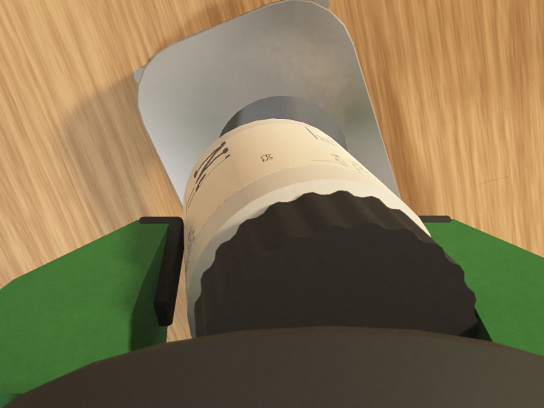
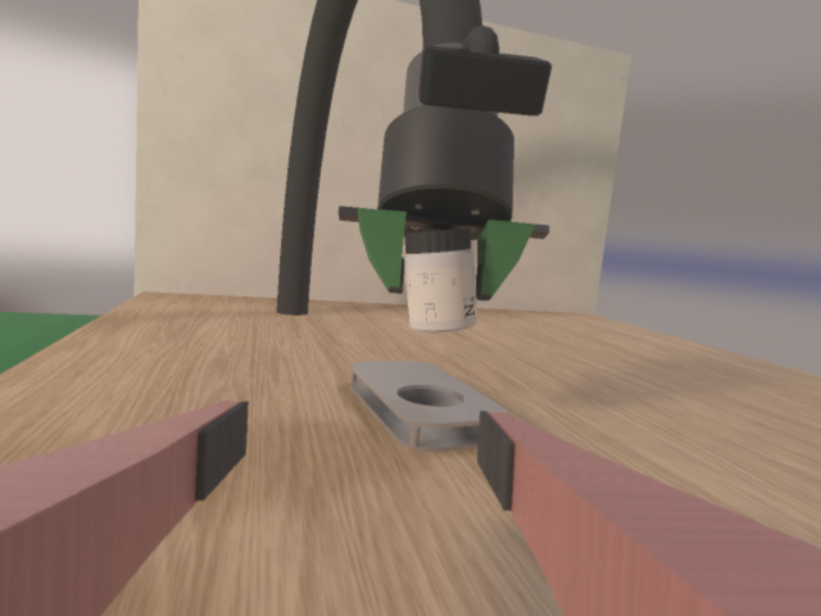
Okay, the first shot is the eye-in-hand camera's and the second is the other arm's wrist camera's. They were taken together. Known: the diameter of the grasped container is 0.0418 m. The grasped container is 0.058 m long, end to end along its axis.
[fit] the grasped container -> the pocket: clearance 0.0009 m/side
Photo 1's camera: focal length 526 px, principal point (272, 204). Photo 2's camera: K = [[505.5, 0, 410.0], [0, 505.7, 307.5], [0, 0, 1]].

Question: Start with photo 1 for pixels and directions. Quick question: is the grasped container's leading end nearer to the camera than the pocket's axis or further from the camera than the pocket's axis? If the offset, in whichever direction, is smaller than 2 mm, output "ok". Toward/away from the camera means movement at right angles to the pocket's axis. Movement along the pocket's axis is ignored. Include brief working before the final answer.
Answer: Photo 1: leading end at (271, 203), pocket at (281, 163)
Photo 2: leading end at (443, 326), pocket at (430, 395)
Let g be the gap along the axis, d the offset away from photo 1's camera, and s the offset to the right in photo 1
s ≈ -3.2 mm
In photo 1 it looks 9.3 mm out along the axis: 0.3 g + 0.95 d + 0.03 s = 9.3
In photo 2 it looks 42.5 mm out along the axis: 0.95 g + 0.3 d - 0.04 s = 42.5
Solving: g = 46.1 mm, d = -4.7 mm
Final answer: Nearer
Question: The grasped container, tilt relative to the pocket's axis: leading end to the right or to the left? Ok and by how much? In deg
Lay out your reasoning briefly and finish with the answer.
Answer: Leading end at (271, 203)
30 mm back along its center line: (298, 261)
If it were straight, that would be at (271, 264)
The difference has a component of 27.2 px to the right
At about 5.38 px/mm, that's 27.2 / 5.38 = 5.1 mm
Its rear end leans asin(5.1 / 30) = 10° that way, so its leading end points to the left
Final answer: Left, 10 deg
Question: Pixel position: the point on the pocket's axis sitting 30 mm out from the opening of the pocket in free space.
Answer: (284, 197)
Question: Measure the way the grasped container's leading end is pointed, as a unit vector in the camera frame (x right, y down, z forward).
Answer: [-0.17, -0.36, 0.92]
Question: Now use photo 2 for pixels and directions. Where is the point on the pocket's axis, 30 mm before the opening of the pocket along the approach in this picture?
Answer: (435, 349)
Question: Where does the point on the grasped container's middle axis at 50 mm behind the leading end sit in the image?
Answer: (438, 244)
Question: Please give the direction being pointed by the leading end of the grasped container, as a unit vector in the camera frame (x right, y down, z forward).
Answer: [0.08, 0.99, 0.15]
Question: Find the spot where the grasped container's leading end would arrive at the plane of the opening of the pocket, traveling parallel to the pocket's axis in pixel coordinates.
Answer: (436, 397)
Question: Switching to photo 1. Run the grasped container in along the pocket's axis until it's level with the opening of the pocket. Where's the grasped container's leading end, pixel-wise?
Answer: (271, 150)
